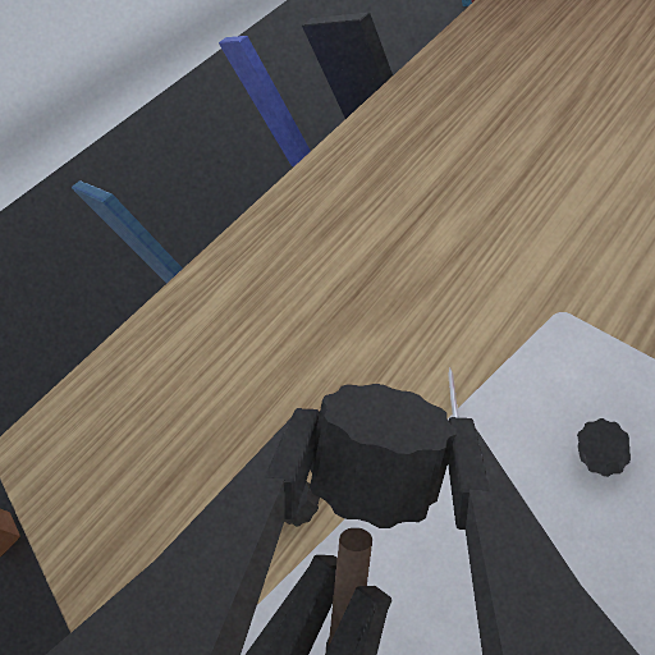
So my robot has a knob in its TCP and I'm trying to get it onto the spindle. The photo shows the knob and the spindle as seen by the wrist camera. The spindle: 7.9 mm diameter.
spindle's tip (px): x=356, y=539
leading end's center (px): x=373, y=481
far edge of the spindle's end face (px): x=357, y=527
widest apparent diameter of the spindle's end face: 33 px
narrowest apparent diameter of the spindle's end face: 24 px
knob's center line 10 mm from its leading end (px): x=382, y=445
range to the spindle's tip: 13.1 cm
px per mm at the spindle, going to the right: 4.2
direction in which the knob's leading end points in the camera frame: [-0.22, 0.94, 0.26]
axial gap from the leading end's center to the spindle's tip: 13.0 mm
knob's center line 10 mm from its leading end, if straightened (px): x=377, y=444
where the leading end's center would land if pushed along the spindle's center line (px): x=367, y=526

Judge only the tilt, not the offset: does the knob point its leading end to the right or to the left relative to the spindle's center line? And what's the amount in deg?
6 deg left

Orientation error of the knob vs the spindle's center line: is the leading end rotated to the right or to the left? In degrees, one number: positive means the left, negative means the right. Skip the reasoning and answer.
6

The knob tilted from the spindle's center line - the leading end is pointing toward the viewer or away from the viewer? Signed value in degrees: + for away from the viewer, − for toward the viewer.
0

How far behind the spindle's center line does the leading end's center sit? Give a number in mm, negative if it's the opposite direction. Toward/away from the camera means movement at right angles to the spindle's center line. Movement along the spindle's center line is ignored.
4.7

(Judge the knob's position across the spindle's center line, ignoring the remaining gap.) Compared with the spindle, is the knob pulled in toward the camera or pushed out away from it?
Pushed out
